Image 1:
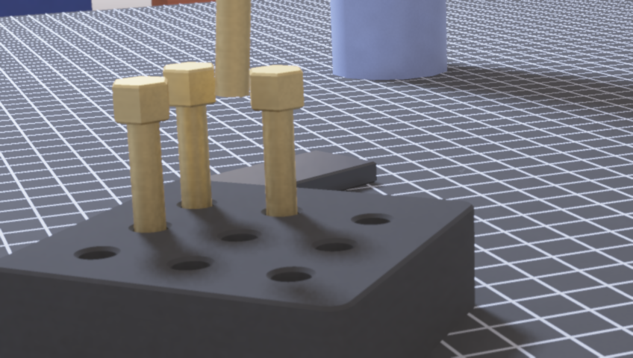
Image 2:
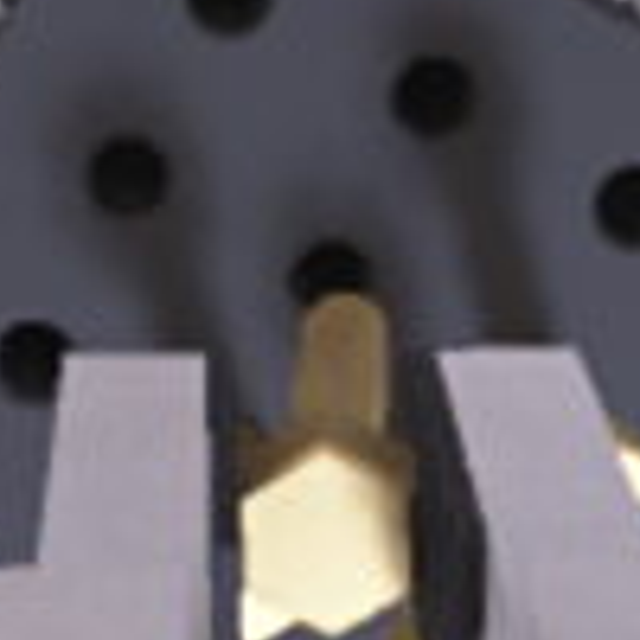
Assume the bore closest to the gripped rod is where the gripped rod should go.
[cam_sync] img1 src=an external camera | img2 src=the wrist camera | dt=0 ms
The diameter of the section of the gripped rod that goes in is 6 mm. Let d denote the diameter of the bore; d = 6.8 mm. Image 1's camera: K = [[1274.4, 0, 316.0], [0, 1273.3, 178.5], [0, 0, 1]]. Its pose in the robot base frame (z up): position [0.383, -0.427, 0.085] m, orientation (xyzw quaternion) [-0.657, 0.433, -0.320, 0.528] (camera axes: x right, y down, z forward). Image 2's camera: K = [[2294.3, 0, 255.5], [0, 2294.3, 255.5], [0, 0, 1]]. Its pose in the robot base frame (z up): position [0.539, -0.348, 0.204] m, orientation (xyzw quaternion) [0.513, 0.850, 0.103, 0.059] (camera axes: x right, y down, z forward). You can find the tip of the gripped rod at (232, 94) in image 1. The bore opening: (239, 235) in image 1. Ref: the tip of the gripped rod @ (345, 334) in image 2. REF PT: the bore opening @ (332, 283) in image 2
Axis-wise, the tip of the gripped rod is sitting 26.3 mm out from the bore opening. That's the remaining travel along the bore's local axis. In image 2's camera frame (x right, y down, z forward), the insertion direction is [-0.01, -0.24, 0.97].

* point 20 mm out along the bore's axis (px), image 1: (233, 127)
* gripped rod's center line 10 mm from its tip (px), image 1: (233, 37)
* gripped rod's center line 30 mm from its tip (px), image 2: (332, 483)
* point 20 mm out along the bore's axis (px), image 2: (342, 350)
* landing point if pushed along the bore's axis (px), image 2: (331, 247)
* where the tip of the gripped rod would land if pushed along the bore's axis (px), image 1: (239, 240)
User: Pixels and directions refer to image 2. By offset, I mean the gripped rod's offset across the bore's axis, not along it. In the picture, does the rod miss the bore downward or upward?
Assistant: It misses upward in the picture.
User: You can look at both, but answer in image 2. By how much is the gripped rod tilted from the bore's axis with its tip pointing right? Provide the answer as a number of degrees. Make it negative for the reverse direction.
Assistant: 4
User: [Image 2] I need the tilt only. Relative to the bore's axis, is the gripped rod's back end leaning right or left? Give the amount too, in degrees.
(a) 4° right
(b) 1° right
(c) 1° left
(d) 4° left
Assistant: d
